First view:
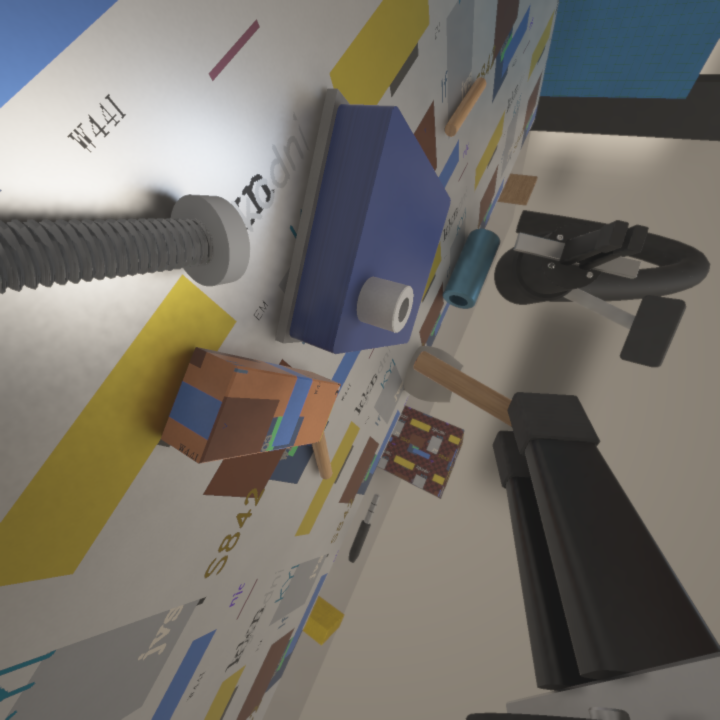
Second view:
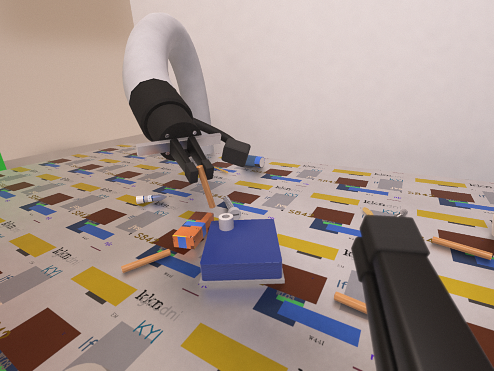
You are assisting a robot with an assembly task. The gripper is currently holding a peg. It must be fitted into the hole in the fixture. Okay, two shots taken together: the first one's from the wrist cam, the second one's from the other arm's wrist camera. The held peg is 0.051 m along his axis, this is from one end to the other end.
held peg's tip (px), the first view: (418, 359)
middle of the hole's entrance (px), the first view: (403, 310)
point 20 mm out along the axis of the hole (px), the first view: (458, 325)
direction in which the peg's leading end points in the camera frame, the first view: [-0.81, -0.50, 0.30]
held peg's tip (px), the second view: (212, 207)
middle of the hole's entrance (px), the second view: (225, 216)
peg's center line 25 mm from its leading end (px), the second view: (206, 187)
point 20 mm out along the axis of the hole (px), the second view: (224, 200)
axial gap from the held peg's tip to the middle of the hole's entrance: 11.1 mm
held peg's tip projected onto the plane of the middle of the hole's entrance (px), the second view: (213, 215)
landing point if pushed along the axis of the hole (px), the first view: (389, 349)

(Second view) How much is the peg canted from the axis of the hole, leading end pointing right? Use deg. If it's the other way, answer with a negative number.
+12

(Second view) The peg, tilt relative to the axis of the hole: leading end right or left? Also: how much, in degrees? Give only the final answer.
12° right

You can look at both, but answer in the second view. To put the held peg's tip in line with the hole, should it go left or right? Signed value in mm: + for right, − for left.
+14.2

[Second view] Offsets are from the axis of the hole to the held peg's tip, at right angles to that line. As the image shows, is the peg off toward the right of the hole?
No

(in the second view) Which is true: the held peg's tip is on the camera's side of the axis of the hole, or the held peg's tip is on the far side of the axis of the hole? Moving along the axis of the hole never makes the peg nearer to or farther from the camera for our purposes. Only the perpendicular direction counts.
far side

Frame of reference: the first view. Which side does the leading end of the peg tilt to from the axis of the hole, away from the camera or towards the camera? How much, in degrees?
4° towards
